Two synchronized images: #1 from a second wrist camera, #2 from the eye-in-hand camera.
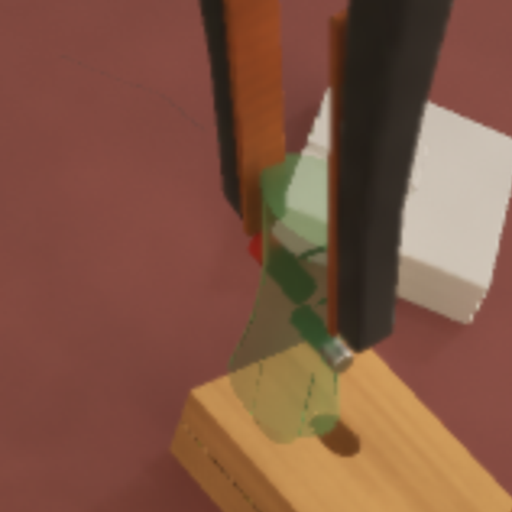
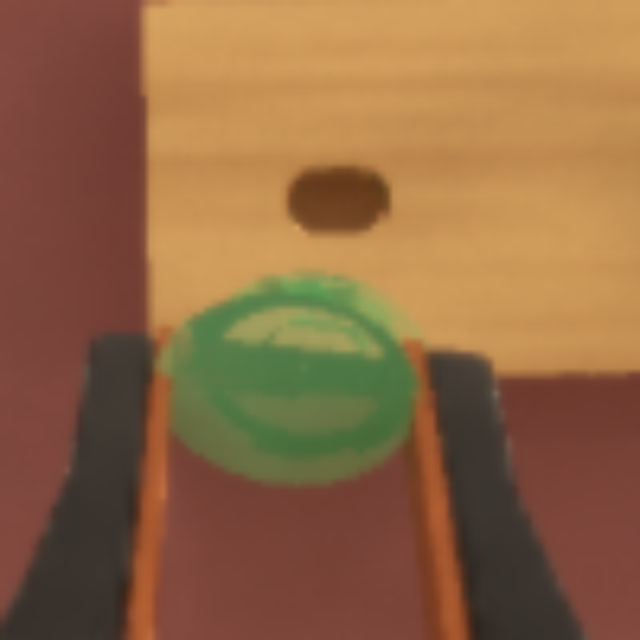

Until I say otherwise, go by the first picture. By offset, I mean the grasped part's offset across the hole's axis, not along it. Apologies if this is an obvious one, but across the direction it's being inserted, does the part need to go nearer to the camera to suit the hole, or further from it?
further
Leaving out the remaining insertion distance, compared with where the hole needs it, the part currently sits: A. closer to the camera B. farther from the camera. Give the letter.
A
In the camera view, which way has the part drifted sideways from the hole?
To the left
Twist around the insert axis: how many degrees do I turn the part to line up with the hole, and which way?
7°, counterclockwise
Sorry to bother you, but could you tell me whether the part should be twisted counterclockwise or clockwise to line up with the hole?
Counterclockwise
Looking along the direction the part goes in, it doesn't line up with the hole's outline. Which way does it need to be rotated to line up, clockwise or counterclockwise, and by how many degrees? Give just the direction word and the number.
counterclockwise 7
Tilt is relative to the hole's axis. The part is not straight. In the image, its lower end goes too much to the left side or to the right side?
right
